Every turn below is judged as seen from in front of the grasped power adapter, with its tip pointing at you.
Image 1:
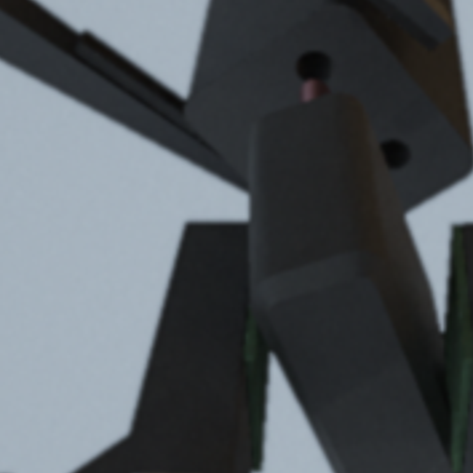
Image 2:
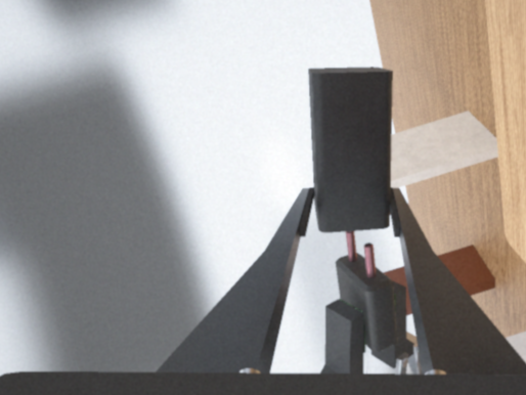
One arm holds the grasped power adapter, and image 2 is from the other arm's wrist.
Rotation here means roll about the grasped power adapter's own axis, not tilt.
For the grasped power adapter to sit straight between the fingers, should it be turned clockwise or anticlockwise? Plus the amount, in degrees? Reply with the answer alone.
anticlockwise, 19°

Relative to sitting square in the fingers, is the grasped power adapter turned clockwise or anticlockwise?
clockwise
